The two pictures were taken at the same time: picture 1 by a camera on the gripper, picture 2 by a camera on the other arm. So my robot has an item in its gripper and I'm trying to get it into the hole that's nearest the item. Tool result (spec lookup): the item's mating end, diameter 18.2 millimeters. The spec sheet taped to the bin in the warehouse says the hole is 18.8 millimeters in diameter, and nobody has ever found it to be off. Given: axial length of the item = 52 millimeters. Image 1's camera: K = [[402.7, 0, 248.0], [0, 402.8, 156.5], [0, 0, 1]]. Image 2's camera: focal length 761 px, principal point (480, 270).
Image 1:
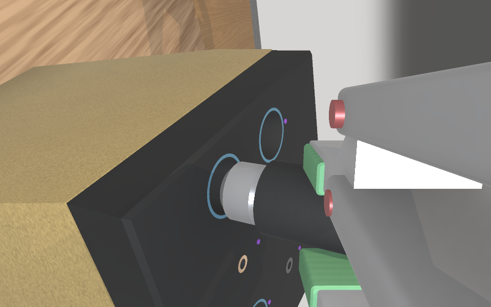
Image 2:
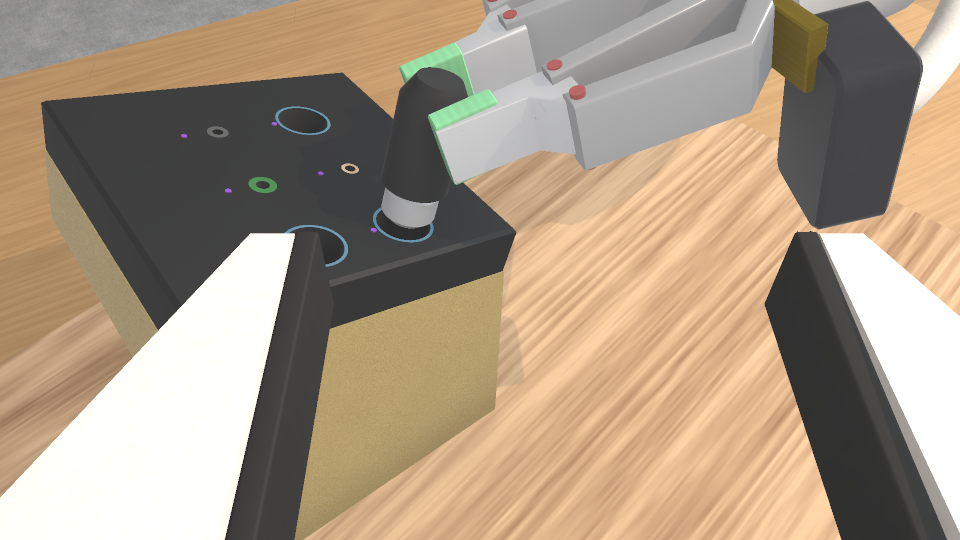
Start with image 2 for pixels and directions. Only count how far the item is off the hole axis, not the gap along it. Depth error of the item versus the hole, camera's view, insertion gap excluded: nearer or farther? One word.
farther
